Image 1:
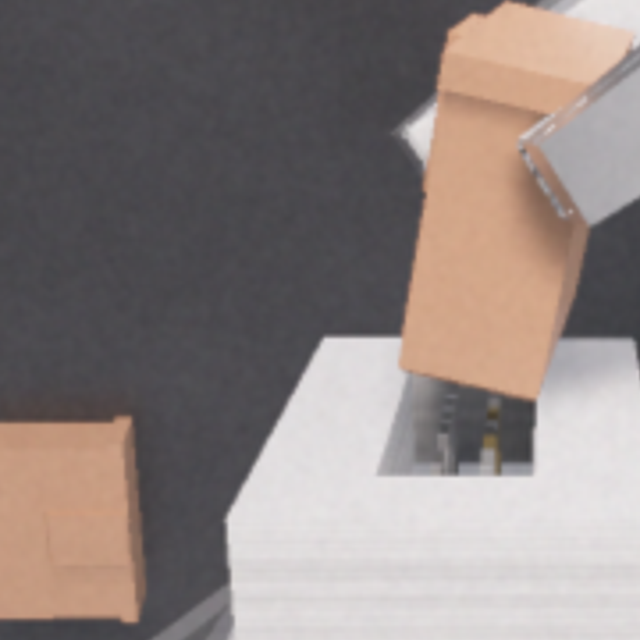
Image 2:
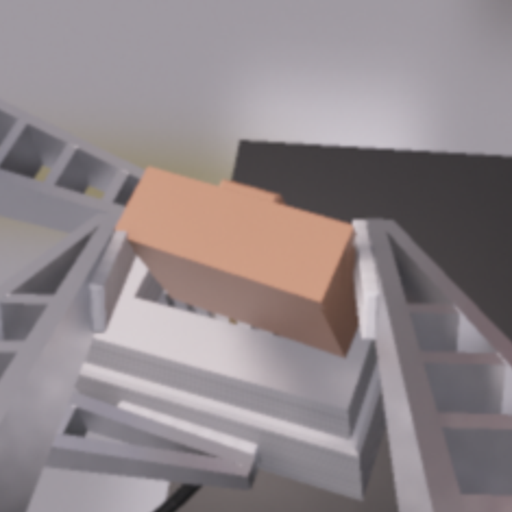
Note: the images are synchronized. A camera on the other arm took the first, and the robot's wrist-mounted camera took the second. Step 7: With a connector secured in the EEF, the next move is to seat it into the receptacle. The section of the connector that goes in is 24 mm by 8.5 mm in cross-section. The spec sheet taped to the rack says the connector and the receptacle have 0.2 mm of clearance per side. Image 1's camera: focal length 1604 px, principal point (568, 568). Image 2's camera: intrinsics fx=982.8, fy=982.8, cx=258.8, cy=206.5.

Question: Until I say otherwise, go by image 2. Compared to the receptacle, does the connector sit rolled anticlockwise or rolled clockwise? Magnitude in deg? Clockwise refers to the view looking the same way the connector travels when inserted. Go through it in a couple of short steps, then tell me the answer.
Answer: Across its leading end, its midline runs from (255, 328) to (283, 267)
Matched to the receptacle, that would run from (259, 329) to (280, 266)
So it's rolled about 6° clockwise
Final answer: 6° clockwise
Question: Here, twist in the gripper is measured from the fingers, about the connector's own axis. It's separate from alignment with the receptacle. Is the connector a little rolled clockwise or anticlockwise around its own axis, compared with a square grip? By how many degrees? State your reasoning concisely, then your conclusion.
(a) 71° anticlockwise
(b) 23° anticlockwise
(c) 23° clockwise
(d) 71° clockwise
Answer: Across its leading end, its midline runs from (255, 328) to (283, 267)
Square in the fingers, that would run from (268, 329) to (270, 266)
So it's rolled about 23° clockwise
Final answer: c
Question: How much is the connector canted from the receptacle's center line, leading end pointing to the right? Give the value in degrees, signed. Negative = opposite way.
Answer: +9
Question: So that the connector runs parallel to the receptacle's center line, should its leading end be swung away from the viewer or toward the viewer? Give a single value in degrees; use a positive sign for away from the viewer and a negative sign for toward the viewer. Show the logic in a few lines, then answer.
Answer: Leading end at (269, 297)
10 mm back along its center line: (249, 263)
If it were straight, that would be at (260, 250)
The difference has a component of 9.1 px toward the viewer
At about 7.06 px/mm, that's 9.1 / 7.06 = 1.3 mm
Its tail end leans asin(1.3 / 10) = 7° that way, so its leading end points away from the viewer
Final answer: -7
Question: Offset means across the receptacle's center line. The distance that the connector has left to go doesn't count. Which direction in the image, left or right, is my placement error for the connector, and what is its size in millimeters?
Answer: Right, 4.5 mm
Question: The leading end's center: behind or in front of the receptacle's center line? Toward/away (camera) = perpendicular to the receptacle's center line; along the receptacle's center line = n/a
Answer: in front
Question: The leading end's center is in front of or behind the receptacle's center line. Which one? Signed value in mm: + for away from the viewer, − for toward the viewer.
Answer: -4.7
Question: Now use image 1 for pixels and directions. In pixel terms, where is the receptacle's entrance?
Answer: (465, 413)
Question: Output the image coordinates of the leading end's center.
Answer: (494, 329)
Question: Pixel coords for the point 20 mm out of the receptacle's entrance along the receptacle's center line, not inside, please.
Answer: (460, 84)
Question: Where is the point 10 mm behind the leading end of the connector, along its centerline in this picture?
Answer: (523, 180)
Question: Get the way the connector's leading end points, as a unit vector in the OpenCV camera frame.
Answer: [-0.20, 0.88, 0.43]
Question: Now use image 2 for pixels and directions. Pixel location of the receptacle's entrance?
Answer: (231, 291)
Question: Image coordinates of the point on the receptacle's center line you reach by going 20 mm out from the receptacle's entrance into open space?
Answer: (207, 195)
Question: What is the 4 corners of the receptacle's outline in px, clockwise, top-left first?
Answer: (160, 244), (332, 286), (310, 344), (133, 297)
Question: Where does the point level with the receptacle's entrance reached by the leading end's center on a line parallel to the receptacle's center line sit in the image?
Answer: (273, 314)
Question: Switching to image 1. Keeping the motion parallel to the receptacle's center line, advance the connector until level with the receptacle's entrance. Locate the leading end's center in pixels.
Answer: (495, 386)
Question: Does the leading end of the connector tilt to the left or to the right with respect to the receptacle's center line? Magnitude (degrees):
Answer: 11° left
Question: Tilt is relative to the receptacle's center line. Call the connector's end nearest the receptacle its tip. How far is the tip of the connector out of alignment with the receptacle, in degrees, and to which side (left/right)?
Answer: 11 degrees, left
